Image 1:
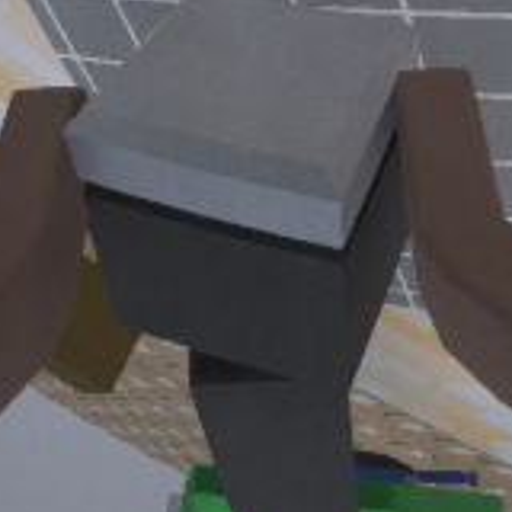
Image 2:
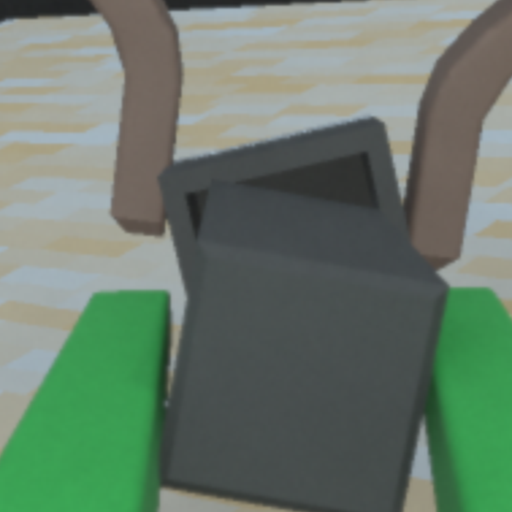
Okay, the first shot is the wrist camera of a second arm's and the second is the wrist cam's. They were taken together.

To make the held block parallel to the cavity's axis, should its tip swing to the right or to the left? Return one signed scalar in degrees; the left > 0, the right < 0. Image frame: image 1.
-1
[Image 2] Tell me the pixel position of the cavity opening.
x=296, y=263
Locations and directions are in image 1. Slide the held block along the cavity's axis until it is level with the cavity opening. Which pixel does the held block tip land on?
x=256, y=270
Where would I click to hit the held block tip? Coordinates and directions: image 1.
x=263, y=317
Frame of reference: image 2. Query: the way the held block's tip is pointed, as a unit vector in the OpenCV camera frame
[0.01, -0.18, 0.98]
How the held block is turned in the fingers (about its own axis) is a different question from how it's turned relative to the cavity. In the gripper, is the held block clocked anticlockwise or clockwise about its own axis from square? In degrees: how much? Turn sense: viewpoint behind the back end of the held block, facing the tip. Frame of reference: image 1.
Clockwise, 11°
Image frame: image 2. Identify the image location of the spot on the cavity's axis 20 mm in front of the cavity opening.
x=300, y=289
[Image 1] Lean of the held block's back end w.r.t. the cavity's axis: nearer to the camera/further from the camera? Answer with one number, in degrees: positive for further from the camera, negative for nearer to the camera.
0
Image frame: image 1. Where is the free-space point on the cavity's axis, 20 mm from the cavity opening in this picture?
x=286, y=376
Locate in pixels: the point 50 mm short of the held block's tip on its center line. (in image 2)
x=296, y=367
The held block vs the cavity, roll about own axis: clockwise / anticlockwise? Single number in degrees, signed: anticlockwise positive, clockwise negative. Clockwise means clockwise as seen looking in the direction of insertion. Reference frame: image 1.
-24
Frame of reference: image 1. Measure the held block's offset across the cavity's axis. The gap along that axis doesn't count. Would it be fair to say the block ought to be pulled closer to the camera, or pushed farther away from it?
pulled
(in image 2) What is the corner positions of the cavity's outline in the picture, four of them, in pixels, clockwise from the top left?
x=184, y=194, x=367, y=151, x=407, y=331, x=227, y=372
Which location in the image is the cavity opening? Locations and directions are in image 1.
x=273, y=274
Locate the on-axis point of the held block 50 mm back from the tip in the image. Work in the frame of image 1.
x=299, y=504
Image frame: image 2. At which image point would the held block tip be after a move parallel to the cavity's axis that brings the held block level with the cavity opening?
x=279, y=266
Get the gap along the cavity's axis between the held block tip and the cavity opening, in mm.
8.3 mm
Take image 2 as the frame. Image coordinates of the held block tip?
x=279, y=276
